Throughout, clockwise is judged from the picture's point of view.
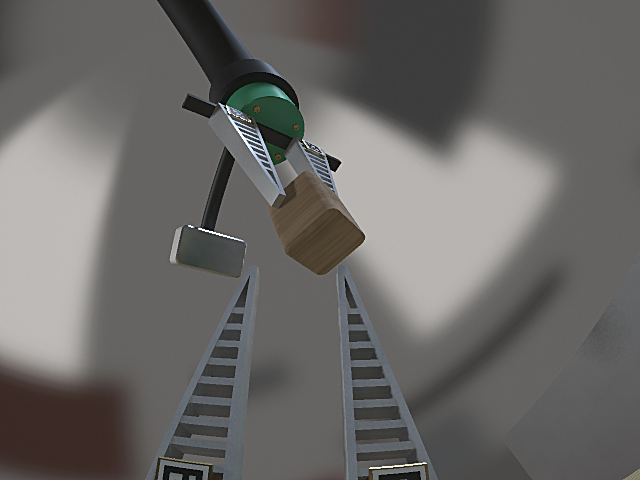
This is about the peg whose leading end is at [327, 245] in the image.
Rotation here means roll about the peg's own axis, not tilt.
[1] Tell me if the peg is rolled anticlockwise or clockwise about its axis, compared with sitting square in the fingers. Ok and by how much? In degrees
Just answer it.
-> 17.6° clockwise
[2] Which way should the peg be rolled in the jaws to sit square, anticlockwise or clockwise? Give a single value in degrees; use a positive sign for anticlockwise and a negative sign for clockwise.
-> 17.6
